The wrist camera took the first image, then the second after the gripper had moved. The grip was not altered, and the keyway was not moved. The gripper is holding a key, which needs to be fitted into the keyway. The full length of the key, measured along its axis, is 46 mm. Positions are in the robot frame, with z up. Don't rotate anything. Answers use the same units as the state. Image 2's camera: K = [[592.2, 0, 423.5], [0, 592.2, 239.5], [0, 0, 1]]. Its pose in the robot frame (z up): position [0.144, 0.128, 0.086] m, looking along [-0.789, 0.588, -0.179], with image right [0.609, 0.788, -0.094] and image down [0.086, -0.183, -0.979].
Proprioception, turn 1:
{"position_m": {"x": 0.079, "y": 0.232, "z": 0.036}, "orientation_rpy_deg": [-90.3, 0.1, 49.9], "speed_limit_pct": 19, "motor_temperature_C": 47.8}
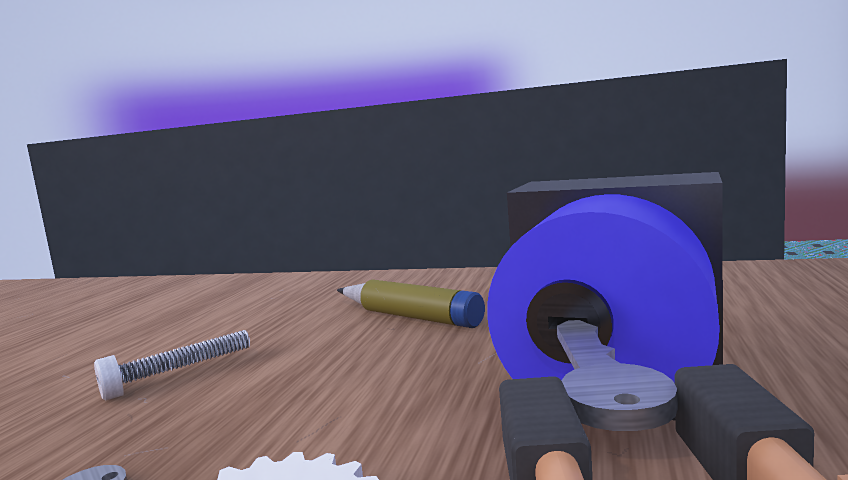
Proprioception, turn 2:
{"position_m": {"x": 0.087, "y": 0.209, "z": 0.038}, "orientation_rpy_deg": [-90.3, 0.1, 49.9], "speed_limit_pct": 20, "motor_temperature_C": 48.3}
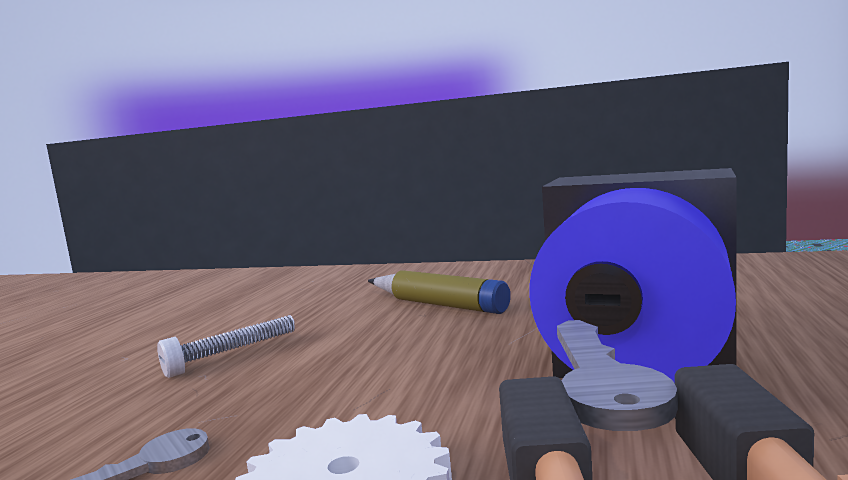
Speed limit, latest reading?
20%
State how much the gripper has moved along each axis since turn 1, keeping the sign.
{"x": 0.008, "y": -0.023, "z": 0.002}
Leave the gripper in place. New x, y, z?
{"x": 0.087, "y": 0.209, "z": 0.038}
